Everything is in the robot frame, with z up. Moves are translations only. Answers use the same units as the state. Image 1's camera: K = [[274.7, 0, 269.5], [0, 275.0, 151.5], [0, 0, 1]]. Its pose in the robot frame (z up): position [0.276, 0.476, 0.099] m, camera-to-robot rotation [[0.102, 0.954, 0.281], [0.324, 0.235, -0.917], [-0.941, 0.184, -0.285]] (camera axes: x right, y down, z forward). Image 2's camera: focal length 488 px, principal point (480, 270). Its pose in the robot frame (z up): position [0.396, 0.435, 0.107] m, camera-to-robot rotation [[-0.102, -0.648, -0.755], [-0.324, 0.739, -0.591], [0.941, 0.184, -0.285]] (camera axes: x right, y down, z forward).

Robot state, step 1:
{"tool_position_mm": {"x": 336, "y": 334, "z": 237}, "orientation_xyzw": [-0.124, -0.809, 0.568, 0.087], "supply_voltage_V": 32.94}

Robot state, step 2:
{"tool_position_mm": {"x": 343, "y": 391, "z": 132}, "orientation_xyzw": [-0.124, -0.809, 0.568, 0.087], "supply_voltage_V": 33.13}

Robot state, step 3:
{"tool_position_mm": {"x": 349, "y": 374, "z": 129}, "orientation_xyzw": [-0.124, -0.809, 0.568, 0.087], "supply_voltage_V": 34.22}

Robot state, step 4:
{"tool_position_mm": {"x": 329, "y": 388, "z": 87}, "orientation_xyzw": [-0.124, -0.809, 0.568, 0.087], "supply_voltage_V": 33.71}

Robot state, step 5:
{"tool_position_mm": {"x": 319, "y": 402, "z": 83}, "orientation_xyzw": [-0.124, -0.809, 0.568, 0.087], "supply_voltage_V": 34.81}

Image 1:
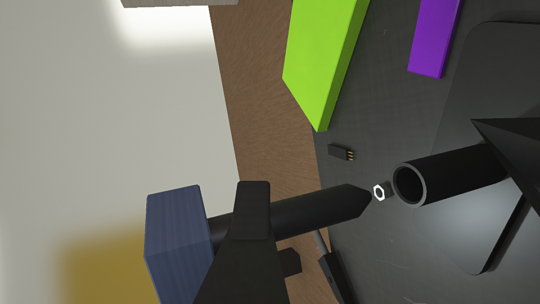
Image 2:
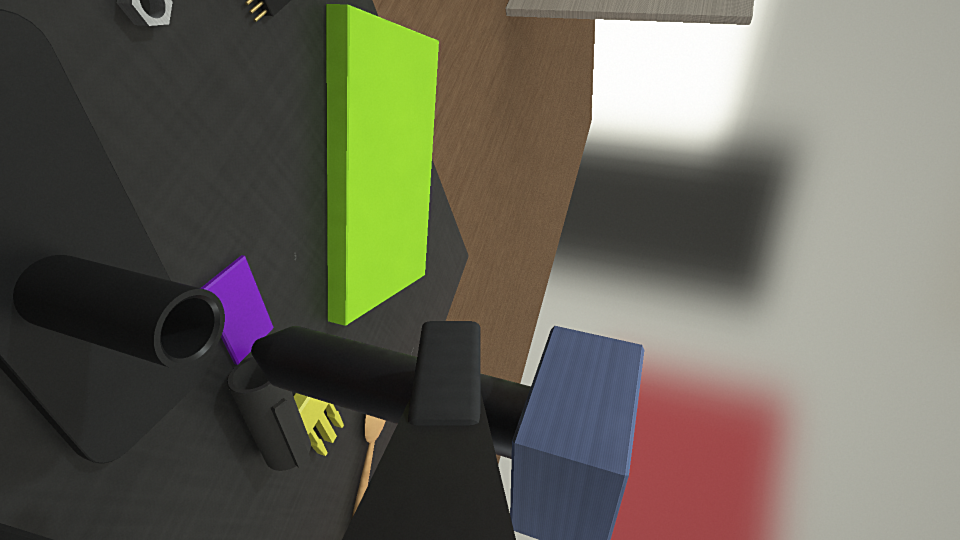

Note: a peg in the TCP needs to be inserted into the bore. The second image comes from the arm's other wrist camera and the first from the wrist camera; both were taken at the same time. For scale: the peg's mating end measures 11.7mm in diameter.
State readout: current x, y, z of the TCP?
{"x": 319, "y": 402, "z": 83}
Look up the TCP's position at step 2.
{"x": 343, "y": 391, "z": 132}
